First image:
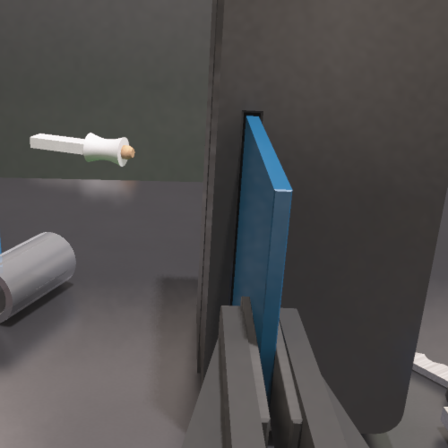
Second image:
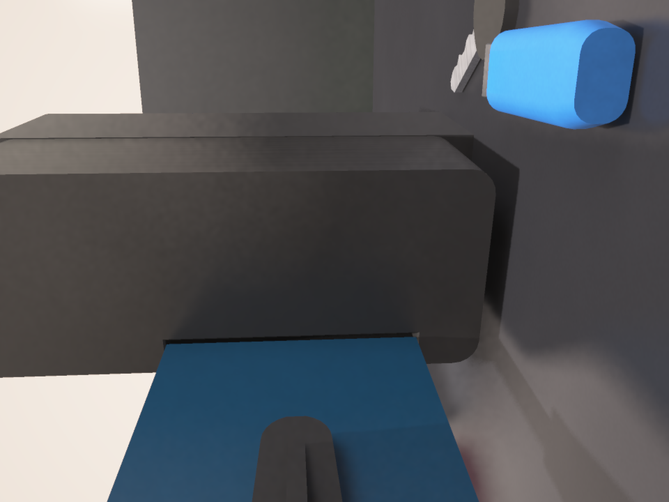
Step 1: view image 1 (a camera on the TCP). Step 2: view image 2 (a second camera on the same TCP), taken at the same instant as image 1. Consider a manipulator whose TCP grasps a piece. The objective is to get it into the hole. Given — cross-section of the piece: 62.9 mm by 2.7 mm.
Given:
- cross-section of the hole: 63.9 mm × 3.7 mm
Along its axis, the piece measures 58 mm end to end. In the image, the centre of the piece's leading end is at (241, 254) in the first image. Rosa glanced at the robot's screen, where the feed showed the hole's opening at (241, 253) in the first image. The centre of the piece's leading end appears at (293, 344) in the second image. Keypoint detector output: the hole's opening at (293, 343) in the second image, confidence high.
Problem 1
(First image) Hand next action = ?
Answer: It's lined up and straight, so guide it straight in.
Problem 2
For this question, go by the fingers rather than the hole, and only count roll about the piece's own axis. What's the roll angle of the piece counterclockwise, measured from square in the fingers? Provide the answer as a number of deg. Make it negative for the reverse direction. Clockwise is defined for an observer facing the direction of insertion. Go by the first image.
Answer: 0
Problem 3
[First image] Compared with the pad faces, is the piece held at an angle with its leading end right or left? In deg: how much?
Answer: 0°
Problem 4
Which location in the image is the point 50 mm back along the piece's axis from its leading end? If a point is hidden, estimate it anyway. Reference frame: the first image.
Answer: (260, 356)
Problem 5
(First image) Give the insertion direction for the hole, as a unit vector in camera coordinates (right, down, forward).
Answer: [-0.02, -0.43, 0.90]
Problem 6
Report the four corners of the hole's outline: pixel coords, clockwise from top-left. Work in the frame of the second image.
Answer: (164, 341), (417, 333), (416, 346), (166, 353)
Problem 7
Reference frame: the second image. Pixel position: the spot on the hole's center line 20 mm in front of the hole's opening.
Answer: (293, 390)
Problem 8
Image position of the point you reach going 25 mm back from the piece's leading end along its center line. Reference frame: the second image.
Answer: (293, 405)
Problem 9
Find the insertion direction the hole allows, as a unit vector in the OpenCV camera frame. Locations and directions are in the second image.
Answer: [-0.07, -0.38, 0.92]
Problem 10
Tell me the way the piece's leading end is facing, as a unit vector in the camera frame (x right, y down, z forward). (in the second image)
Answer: [-0.07, -0.37, 0.92]
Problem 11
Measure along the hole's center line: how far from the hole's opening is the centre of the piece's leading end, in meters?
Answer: 0.0005 m
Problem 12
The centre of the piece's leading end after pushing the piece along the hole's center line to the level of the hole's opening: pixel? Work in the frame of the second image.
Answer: (293, 343)
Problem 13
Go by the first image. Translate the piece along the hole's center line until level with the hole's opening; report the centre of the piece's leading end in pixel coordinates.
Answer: (241, 253)
